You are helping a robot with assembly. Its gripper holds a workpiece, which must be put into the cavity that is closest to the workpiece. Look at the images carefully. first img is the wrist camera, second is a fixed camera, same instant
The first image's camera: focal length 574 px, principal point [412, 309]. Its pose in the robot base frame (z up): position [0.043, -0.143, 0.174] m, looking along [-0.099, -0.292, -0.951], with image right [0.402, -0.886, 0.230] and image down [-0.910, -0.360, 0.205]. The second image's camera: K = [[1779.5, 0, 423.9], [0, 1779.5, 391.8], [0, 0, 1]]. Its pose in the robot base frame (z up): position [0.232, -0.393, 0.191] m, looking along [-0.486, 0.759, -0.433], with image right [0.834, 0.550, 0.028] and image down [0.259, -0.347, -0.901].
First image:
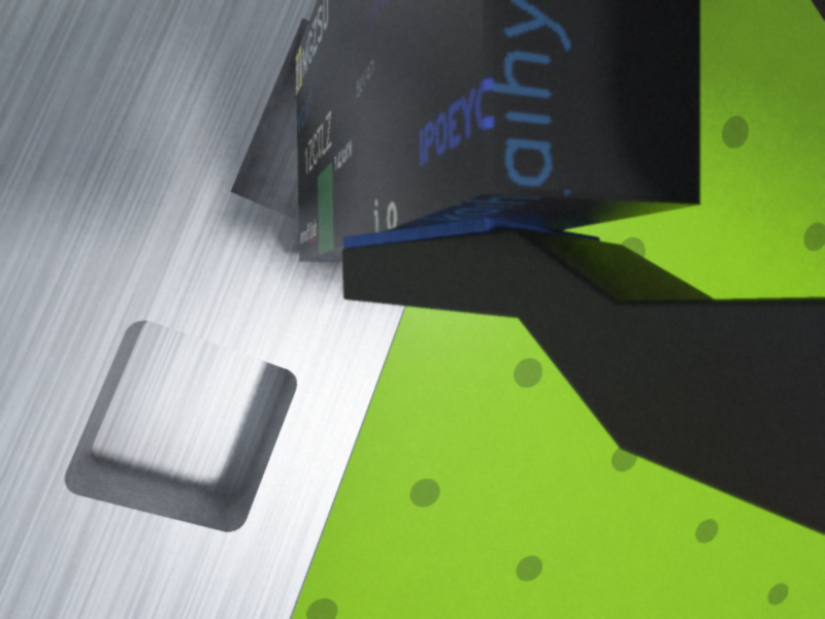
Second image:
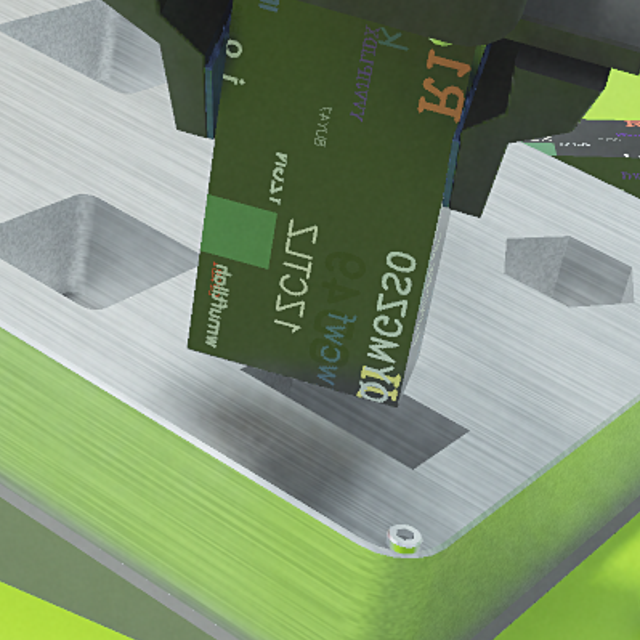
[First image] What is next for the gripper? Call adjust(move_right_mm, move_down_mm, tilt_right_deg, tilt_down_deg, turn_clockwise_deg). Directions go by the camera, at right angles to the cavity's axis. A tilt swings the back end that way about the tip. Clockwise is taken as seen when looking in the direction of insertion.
adjust(-5.1, -10.3, -2, -1, 22)
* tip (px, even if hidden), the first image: [343, 163]
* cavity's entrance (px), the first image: [310, 124]
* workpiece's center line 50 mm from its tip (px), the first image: [438, 71]
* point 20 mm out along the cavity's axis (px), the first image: [326, 90]
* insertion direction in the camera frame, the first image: [-0.31, 0.00, 0.95]
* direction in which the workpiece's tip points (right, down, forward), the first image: [-0.34, -0.02, 0.94]
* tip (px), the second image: [304, 354]
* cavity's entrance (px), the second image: [354, 400]
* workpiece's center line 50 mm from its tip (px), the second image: [348, 110]
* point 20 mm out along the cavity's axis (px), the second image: [375, 310]
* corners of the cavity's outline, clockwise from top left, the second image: [239, 369], [301, 336], [470, 430], [413, 469]
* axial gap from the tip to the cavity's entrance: 0.97 cm
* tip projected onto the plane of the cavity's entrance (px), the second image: [295, 397]
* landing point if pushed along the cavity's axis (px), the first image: [334, 174]
